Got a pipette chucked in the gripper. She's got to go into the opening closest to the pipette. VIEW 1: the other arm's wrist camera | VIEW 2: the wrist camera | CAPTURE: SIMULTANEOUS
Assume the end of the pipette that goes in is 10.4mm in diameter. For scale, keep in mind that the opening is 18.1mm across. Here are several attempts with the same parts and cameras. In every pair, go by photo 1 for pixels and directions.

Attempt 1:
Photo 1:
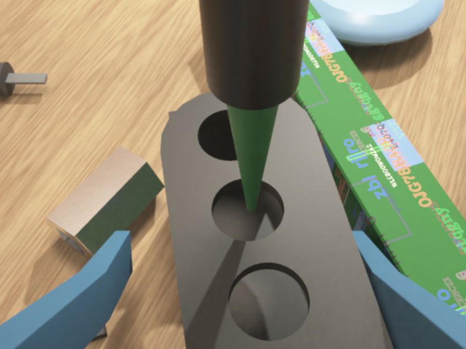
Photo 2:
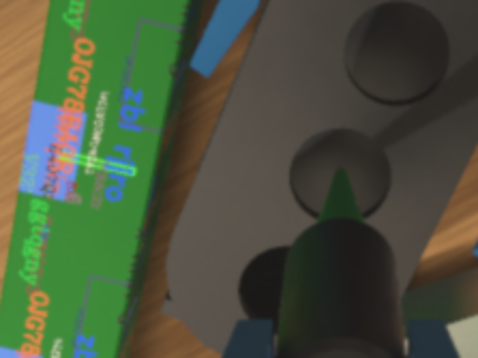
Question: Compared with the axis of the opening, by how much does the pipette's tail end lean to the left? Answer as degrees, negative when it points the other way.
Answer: 0
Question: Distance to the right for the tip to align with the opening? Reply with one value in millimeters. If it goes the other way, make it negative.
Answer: -0.9

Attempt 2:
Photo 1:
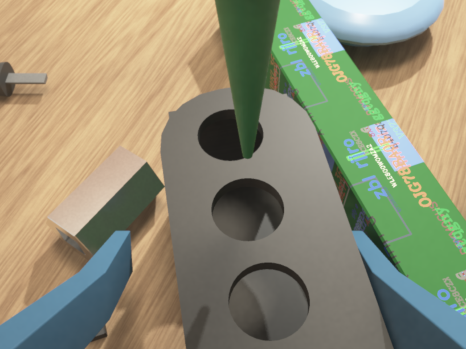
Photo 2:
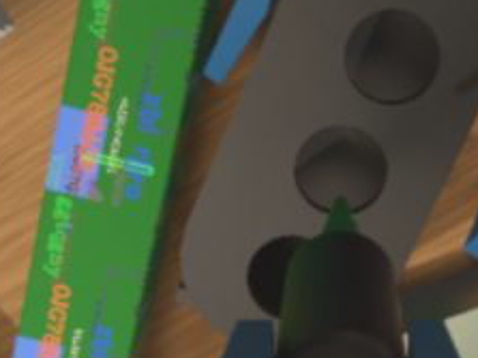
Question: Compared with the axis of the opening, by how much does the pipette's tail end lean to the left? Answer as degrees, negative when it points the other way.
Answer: 0
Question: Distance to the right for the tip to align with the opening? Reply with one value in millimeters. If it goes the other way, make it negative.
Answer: 0.0

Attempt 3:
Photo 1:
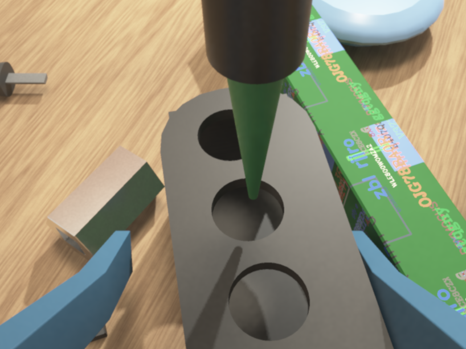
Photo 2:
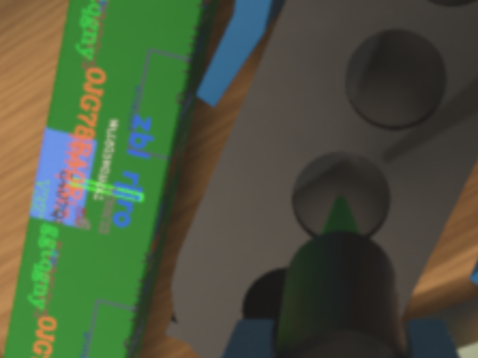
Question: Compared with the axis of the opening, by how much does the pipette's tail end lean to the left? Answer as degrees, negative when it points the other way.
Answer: 0
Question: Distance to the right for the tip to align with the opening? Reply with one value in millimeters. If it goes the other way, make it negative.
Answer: -1.3
